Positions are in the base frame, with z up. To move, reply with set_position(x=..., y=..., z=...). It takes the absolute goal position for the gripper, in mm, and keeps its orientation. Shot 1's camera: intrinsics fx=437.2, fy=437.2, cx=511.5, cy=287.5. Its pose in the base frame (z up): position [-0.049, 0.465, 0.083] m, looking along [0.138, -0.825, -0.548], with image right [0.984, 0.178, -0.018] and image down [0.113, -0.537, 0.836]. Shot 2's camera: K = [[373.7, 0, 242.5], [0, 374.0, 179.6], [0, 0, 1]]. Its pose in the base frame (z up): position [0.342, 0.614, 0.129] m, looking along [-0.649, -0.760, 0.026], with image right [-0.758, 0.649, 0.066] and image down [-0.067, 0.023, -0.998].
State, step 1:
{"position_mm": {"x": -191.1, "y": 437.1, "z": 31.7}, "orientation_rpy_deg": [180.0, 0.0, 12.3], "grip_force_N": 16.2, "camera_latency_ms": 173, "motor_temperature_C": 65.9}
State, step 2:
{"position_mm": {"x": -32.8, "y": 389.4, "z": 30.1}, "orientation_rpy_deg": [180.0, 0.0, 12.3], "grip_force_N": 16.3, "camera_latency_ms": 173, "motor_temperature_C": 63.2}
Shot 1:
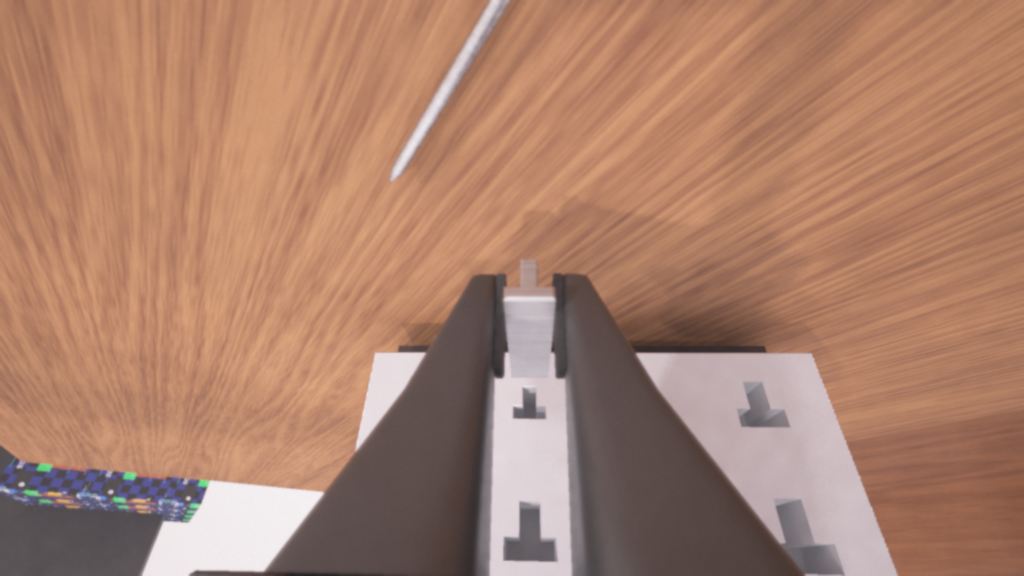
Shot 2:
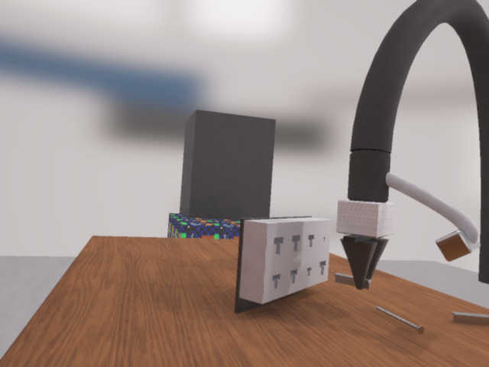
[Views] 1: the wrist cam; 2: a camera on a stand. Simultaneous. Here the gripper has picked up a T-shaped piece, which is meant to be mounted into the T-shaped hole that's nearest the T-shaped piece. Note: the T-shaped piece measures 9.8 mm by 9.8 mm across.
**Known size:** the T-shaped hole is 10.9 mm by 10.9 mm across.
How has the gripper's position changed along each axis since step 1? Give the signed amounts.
{"x": 158.3, "y": -47.7, "z": -1.6}
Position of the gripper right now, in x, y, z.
{"x": -32.8, "y": 389.4, "z": 30.1}
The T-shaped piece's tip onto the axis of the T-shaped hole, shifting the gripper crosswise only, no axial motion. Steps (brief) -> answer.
Now at {"x": -32.8, "y": 389.4, "z": 30.1}
Move by {"x": -0.1, "y": 0.0, "z": -0.1}
x: -32.8 - 0.1 = -32.9
y: 389.4 + 0.0 = 389.4
z: 30.1 - 0.1 = 30.0
Final answer: set_position(x=-32.9, y=389.4, z=30.0)
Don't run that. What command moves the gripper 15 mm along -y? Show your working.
Now at {"x": -32.8, "y": 389.4, "z": 30.1}
Move by {"x": 0.0, "y": -15.0, "z": 0.0}
x: -32.8 + 0.0 = -32.8
y: 389.4 - 15.0 = 374.4
z: 30.1 + 0.0 = 30.1
Final answer: set_position(x=-32.8, y=374.4, z=30.1)
